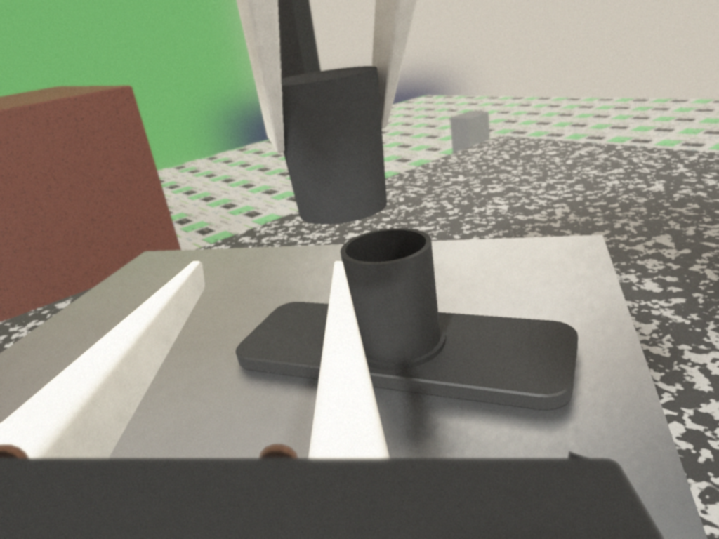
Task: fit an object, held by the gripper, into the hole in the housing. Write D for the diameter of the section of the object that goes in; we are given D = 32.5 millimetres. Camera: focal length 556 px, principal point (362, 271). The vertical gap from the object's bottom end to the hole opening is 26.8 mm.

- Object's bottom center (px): (343, 208)
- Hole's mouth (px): (385, 245)
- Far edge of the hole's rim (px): (382, 230)
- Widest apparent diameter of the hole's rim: 81 px
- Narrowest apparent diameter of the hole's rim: 31 px
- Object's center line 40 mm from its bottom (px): (323, 86)
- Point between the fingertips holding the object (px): (328, 134)
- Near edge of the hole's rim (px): (389, 261)
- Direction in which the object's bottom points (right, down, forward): [0.14, 0.90, 0.42]
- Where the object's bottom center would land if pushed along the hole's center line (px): (354, 278)
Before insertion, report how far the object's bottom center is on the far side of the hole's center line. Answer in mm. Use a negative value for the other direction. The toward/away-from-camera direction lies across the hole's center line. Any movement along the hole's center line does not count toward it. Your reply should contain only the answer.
-27
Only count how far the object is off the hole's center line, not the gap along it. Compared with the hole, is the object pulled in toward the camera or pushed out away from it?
Pulled in
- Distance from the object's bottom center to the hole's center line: 30 mm
